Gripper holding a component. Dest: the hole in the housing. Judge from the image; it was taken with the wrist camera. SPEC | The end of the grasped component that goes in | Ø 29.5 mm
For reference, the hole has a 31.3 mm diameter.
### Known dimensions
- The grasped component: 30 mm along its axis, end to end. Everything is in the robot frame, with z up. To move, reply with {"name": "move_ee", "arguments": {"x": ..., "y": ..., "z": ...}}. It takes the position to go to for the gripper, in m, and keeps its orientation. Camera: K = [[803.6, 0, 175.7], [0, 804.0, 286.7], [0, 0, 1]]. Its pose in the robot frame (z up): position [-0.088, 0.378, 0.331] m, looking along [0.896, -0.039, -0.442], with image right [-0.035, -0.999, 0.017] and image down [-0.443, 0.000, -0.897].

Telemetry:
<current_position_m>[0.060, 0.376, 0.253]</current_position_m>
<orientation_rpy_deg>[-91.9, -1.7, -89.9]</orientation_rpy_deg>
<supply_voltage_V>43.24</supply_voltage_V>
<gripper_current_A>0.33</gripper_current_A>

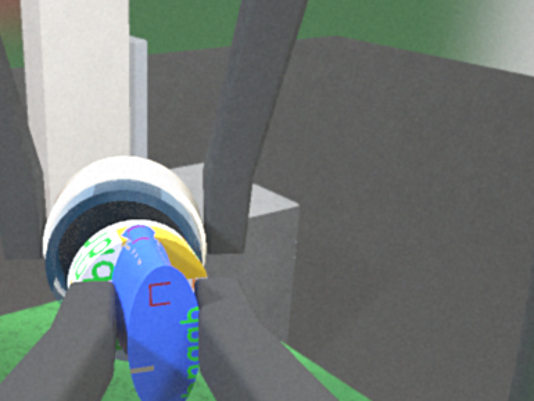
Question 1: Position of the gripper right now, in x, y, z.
[0.060, 0.376, 0.253]
